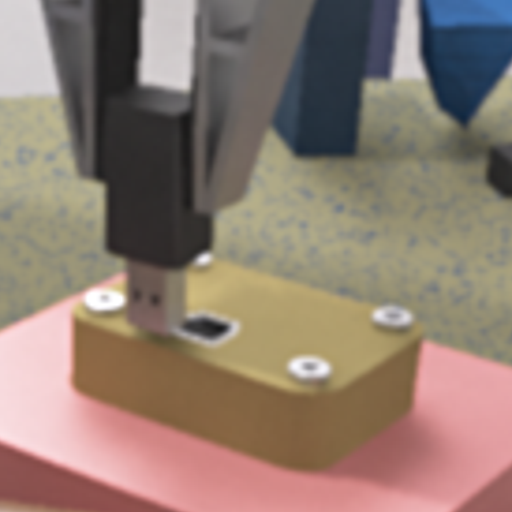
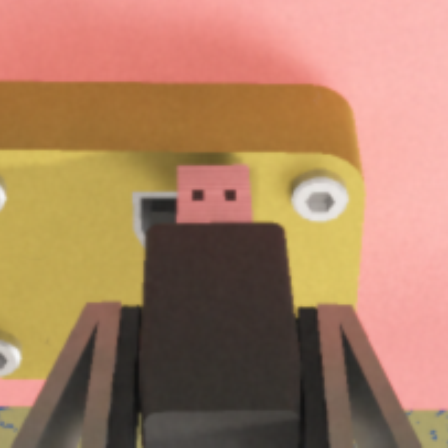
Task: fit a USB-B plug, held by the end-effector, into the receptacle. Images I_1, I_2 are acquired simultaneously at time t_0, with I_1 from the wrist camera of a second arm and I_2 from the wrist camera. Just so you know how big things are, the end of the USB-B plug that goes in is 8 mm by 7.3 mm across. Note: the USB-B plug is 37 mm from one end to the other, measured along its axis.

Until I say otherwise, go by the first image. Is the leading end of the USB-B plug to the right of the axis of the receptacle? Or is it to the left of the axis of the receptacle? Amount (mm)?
7.2 mm left
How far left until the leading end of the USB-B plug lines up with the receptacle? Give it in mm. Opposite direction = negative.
-7.2
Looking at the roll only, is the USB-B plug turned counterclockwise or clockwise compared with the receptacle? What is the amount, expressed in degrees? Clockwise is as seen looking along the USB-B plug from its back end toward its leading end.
0 degrees
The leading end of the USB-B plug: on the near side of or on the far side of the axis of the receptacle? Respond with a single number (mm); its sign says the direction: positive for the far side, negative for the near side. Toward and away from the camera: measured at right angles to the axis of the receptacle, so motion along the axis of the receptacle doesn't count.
-3.3
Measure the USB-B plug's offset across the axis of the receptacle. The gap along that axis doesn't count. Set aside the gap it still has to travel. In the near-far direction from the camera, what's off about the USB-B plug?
It's too near the camera.
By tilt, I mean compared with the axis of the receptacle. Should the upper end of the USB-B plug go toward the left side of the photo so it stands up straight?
No
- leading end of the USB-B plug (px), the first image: (159, 322)
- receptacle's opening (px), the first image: (204, 327)
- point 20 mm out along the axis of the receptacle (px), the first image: (212, 209)
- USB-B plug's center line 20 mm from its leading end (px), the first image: (159, 204)
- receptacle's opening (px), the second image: (177, 224)
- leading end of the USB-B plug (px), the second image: (212, 190)
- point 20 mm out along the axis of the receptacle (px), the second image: (170, 357)
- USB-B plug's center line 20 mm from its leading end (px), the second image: (217, 315)
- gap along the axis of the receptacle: 1.8 mm
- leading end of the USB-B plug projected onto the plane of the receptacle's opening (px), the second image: (213, 179)
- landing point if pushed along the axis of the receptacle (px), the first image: (159, 333)
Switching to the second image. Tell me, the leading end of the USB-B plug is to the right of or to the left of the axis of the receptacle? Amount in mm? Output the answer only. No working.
3.9 mm right
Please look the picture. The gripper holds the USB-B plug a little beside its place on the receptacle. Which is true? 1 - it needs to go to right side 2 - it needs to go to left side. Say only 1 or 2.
2
